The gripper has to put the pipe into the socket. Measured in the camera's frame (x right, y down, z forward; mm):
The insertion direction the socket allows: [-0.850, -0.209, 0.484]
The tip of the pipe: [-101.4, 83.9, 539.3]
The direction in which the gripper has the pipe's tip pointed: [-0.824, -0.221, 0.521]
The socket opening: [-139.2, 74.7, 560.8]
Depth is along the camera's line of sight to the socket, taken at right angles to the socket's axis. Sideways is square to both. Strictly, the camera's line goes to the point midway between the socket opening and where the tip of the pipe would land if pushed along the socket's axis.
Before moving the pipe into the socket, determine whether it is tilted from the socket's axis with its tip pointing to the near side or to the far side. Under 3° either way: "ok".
ok
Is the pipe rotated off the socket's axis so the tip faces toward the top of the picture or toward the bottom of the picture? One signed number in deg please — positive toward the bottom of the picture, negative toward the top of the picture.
-2
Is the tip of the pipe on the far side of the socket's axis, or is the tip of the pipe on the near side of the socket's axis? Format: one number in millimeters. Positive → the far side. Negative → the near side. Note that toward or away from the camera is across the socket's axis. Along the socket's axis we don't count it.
-0.1
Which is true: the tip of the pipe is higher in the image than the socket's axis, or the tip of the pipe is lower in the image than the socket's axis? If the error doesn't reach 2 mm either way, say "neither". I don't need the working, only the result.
neither
